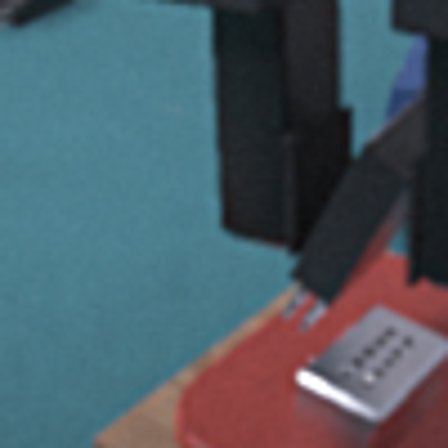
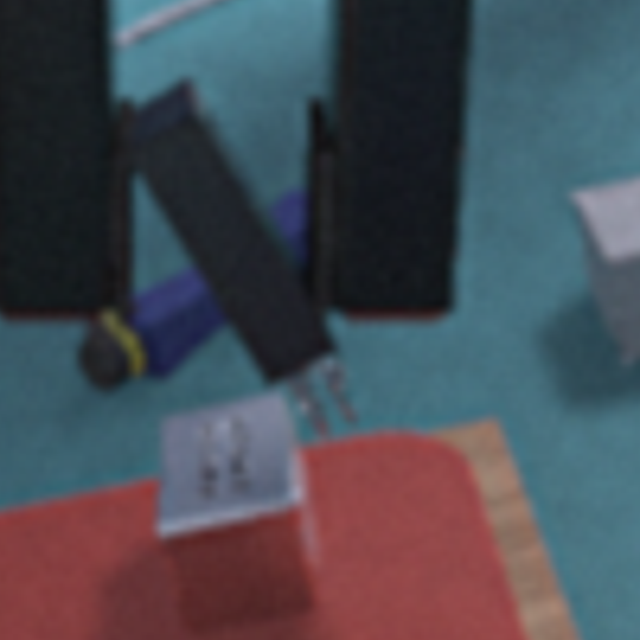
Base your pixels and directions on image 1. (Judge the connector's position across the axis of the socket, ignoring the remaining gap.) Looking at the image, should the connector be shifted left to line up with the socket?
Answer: No
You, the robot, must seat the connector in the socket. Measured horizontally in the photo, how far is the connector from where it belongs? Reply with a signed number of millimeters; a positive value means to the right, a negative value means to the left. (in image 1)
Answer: -8.6 mm
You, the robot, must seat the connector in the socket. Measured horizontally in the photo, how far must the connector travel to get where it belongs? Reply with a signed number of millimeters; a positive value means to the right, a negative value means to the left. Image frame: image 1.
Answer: +8.6 mm
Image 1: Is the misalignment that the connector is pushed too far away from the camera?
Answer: Yes
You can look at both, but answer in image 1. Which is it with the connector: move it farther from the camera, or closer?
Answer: Move it closer to the camera, 4.2 mm.
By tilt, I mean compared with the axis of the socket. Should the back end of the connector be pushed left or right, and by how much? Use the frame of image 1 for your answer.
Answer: Left, 14.2°
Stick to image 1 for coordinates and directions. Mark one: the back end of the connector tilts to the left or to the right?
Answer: right
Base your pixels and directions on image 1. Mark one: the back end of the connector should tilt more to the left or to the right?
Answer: left
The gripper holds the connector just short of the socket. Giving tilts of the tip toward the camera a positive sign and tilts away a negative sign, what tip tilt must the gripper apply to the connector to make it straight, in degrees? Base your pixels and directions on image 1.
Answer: +8.5°
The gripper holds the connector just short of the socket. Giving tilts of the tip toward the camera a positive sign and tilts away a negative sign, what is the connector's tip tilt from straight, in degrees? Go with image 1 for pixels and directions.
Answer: -8.5°
